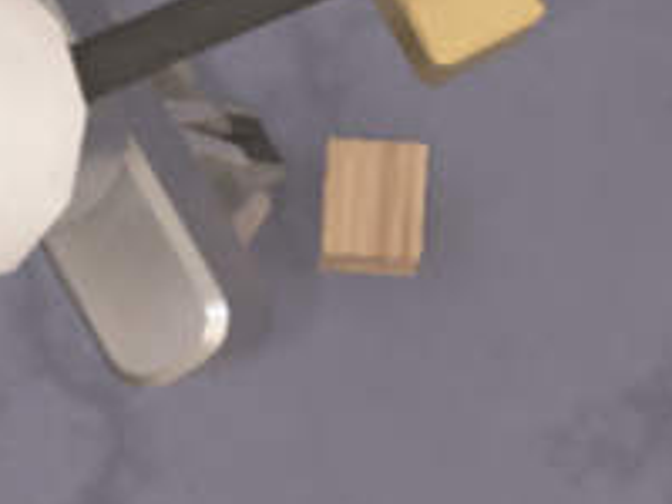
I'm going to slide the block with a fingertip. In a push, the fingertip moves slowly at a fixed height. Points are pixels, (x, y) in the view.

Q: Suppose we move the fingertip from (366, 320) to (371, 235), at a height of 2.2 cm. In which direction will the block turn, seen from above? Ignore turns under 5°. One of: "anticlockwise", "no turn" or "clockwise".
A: no turn
